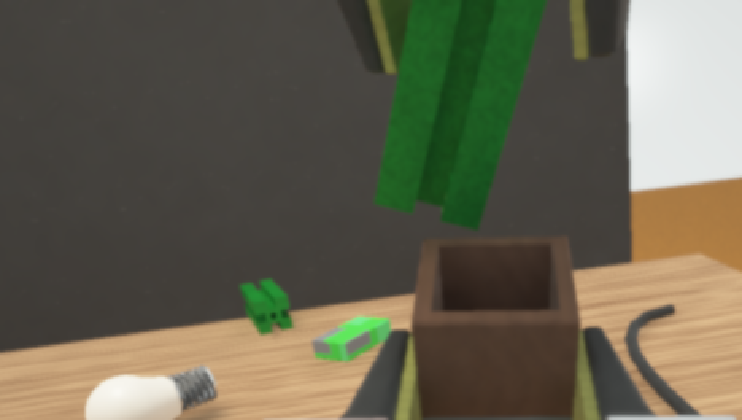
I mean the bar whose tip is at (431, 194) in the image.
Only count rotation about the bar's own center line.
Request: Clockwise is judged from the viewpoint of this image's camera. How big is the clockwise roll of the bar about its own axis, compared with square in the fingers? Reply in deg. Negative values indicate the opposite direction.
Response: -19

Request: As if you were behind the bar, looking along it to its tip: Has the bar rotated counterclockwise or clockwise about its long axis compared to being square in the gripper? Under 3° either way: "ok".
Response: counterclockwise

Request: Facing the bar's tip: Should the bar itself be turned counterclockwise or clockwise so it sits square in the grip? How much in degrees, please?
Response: 19° counterclockwise
